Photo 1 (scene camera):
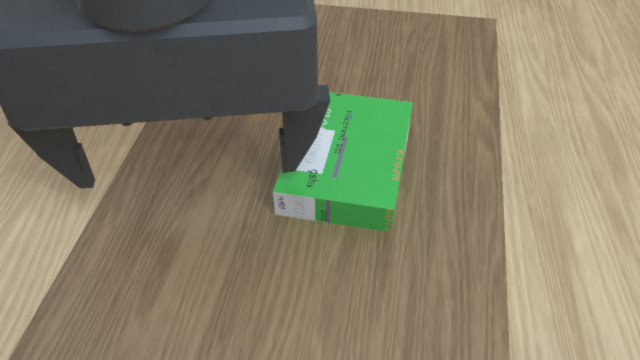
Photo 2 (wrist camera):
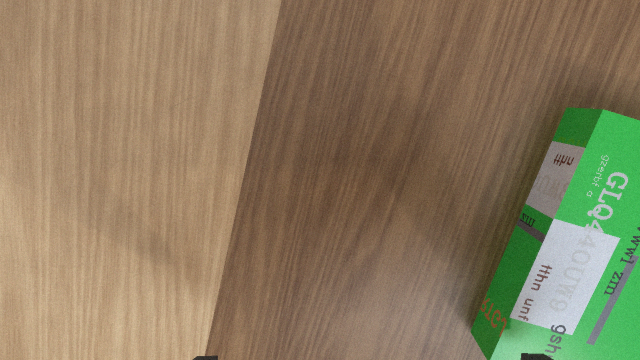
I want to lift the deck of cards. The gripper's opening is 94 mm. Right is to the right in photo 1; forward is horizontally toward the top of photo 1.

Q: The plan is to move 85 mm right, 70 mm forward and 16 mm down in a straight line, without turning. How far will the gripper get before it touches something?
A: About 58 mm
